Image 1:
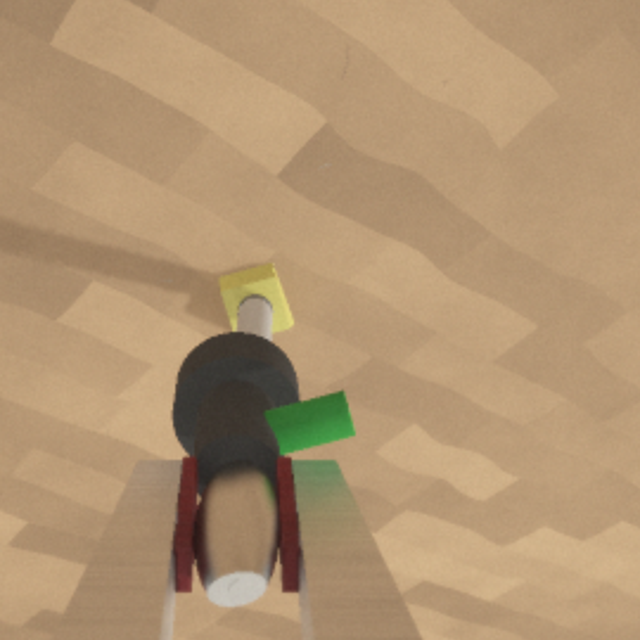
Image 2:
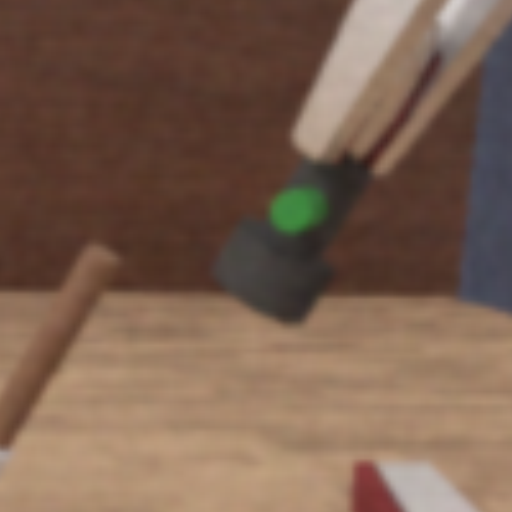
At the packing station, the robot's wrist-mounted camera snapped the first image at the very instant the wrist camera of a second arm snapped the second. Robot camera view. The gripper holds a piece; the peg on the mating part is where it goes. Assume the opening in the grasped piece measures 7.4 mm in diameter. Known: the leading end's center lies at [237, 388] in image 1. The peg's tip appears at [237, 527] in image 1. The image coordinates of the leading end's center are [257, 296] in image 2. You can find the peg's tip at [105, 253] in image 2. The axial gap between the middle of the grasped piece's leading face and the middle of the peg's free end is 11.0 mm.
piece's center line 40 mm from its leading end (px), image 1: [237, 540]
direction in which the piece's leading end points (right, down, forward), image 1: [0.00, -0.41, 0.91]
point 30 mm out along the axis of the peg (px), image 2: [194, 103]
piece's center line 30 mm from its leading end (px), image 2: [360, 132]
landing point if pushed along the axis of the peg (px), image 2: [220, 351]
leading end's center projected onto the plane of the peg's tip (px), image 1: [240, 359]

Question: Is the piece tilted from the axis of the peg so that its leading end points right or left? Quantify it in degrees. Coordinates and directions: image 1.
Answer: left, 2°

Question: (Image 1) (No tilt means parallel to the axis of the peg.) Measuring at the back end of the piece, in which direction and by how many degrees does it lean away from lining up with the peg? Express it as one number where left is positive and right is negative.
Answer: -2°

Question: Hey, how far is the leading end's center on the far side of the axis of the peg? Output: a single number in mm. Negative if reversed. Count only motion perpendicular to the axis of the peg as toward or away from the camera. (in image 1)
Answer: -29.4

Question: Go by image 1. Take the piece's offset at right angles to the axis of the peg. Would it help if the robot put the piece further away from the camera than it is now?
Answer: Yes

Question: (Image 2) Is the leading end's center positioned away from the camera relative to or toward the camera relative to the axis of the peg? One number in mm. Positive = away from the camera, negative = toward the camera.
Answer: -14.7
